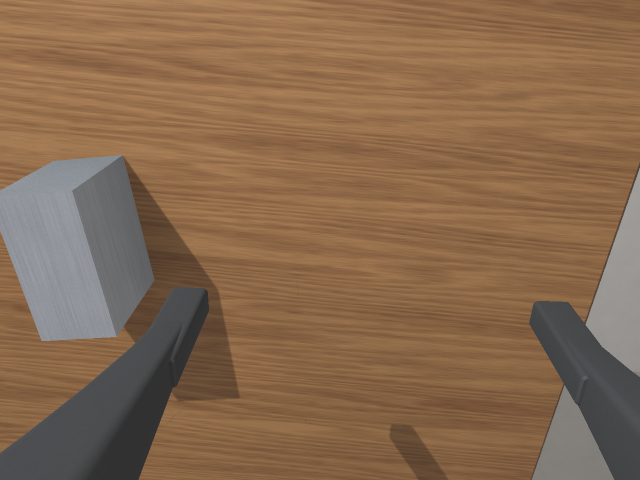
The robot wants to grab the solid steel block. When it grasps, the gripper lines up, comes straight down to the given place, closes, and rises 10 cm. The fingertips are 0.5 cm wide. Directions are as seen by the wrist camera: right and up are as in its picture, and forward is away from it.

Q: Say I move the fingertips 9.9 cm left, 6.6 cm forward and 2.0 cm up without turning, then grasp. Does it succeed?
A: Yes

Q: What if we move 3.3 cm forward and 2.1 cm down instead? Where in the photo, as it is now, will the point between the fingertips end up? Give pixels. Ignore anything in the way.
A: [359, 357]

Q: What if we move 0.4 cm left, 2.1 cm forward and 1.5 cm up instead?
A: [347, 249]

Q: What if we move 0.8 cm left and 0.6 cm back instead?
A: [340, 309]

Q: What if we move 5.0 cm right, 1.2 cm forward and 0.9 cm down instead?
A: [535, 333]
